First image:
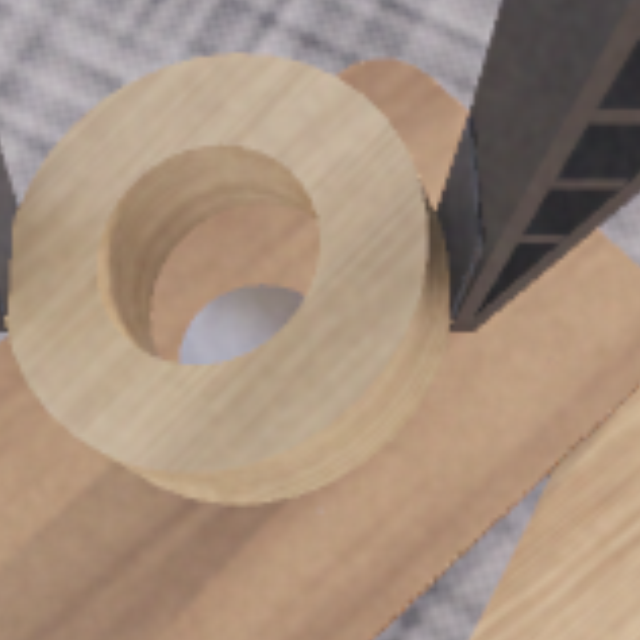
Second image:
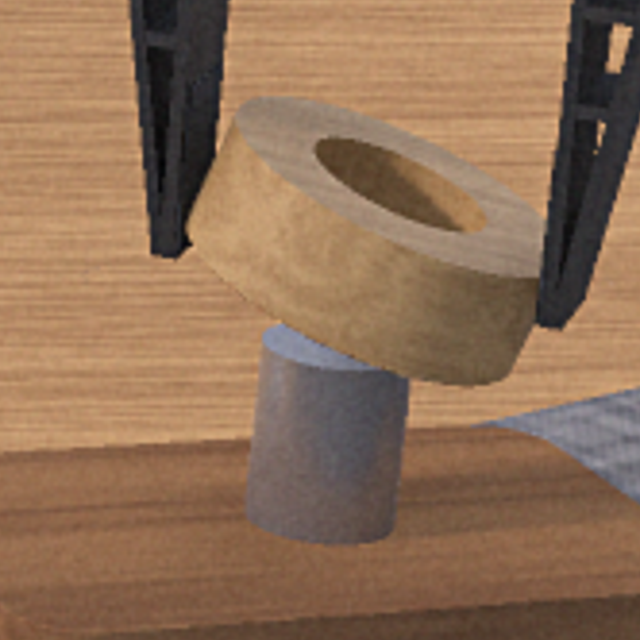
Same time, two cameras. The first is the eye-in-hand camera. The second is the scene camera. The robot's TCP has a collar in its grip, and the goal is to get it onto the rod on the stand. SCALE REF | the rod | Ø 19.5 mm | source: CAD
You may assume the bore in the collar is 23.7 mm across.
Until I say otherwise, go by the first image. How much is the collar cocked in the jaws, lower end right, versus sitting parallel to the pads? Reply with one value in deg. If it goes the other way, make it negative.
18
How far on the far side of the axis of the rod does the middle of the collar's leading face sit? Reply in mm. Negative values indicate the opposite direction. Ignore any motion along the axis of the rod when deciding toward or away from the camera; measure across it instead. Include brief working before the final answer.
The first image: lower end at (250, 302), rod at (264, 362)
The second image: lower end at (349, 293), rod at (337, 345)
Let g be the gap along the axis, d the offset away from the first image's camera, and s the offset to the right in the first image
s ≈ -2.0 mm
In the first image it looks 6.5 mm out along the axis: 0.33 g + 0.94 d + 0.02 s = 6.5
In the second image it looks 6.7 mm out along the axis: 0.95 g - 0.29 d + 0.09 s = 6.7
Solving: g = 8.5 mm, d = 4.0 mm
Answer: 4.0
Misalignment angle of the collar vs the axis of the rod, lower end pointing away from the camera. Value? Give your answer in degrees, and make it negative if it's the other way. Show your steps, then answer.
Lower end at (250, 302)
10 mm back along its center line: (223, 272)
If it were straight, that would be at (253, 267)
The difference has a component of 5.2 px toward the camera
At about 8.83 px/mm, that's 5.2 / 8.83 = 0.6 mm
Its top leans asin(0.6 / 10) = 3° that way, so its lower end points away from the camera
Answer: 3
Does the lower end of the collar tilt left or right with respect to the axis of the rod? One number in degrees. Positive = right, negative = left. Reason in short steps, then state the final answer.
Lower end at (250, 302)
10 mm back along its center line: (223, 272)
If it were straight, that would be at (253, 267)
The difference has a component of 29.1 px left
At about 9.58 px/mm, that's 29.1 / 9.58 = 3.0 mm
Its top leans asin(3.0 / 10) = 17° that way, so its lower end points right
Answer: 17
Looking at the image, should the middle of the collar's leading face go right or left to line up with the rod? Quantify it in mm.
right, 2.0 mm
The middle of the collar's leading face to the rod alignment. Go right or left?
right
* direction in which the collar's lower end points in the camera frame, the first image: [0.31, 0.35, 0.88]
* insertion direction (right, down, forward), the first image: [0.00, 0.40, 0.92]
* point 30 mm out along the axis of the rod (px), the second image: (362, 120)
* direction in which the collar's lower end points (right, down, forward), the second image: [-0.37, 0.88, 0.29]
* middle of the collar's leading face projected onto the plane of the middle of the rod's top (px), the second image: (342, 356)
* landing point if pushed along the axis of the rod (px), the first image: (249, 329)
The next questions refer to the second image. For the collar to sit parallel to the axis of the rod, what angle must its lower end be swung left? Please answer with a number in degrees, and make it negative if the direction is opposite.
-18
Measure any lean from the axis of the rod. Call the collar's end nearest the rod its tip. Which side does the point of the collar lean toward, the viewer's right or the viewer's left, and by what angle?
The viewer's left, 18°
